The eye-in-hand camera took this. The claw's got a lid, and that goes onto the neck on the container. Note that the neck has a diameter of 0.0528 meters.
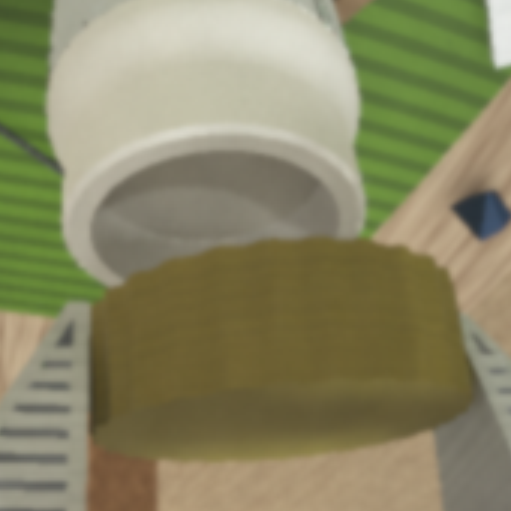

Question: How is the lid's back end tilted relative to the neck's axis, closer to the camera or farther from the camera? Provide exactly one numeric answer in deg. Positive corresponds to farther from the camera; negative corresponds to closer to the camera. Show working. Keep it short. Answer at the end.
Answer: Leading end at (271, 316)
10 mm back along its center line: (277, 376)
If it were straight, that would be at (277, 372)
The difference has a component of 4.7 px farther from the camera
At about 2.71 px/mm, that's 4.7 / 2.71 = 1.7 mm
Its back end leans asin(1.7 / 10) = 10° that way, so its leading end points closer to the camera
Answer: 10
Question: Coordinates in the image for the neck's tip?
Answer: (215, 234)
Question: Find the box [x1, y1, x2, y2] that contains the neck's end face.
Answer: [68, 134, 360, 308]
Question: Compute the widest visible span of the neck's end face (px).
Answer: 292
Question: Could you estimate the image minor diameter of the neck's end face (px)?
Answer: 173
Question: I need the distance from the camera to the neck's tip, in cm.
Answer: 13.5 cm
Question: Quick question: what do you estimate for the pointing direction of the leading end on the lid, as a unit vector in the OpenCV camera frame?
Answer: [-0.02, -0.95, 0.32]
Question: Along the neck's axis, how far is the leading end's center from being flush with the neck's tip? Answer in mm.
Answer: 16.5 mm
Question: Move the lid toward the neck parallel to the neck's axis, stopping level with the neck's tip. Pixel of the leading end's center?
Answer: (262, 232)
